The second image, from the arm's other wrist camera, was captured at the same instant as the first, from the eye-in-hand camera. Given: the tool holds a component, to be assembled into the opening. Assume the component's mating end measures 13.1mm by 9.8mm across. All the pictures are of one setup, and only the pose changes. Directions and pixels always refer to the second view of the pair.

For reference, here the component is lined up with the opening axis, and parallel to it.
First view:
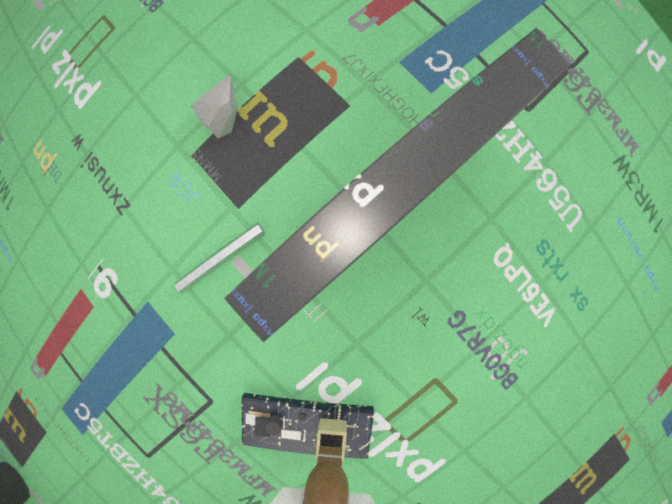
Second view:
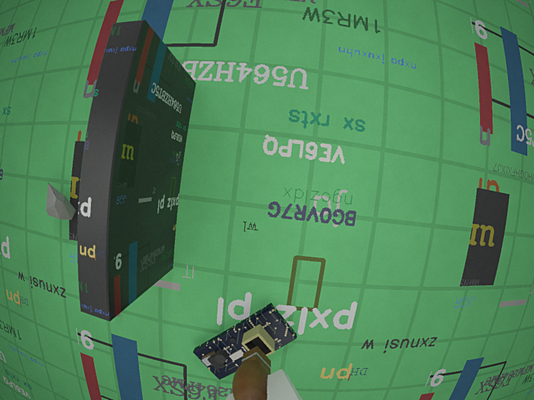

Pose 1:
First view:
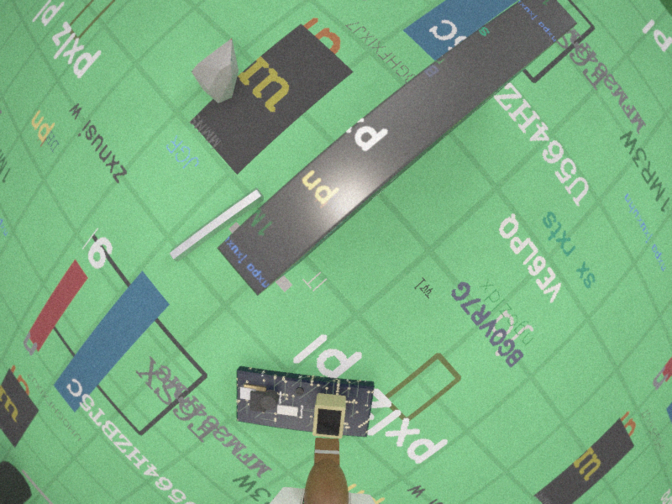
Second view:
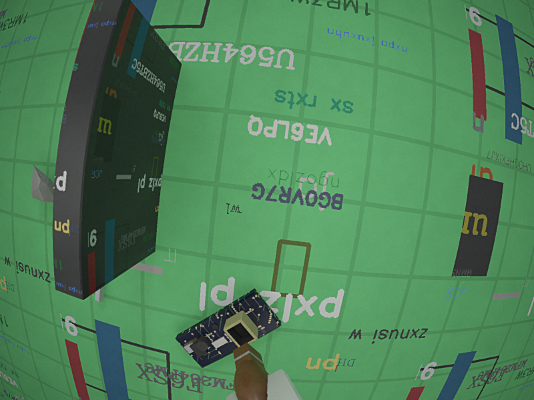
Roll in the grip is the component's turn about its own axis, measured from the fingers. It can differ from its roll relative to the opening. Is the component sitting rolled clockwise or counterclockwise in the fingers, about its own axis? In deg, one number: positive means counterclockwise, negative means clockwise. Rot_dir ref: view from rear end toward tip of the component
-1

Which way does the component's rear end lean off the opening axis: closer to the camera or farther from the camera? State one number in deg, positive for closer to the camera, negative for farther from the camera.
-8

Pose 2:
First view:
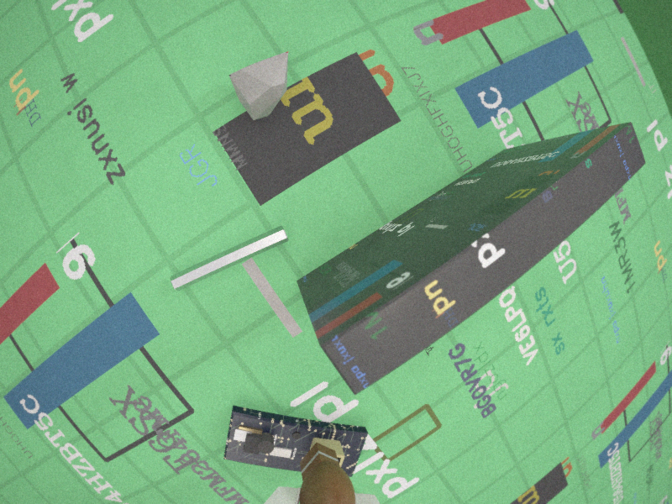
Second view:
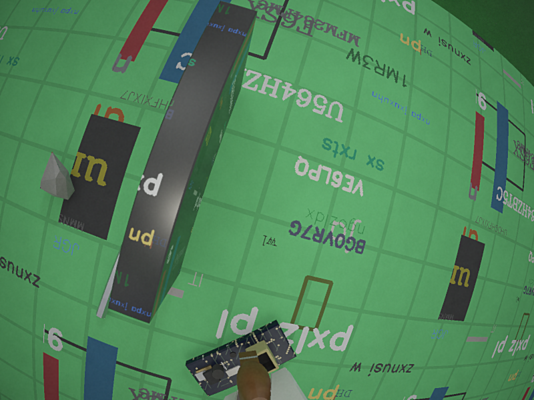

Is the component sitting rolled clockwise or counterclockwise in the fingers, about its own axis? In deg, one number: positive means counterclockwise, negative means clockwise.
-31

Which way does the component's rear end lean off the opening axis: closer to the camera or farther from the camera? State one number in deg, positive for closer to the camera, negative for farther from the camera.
0
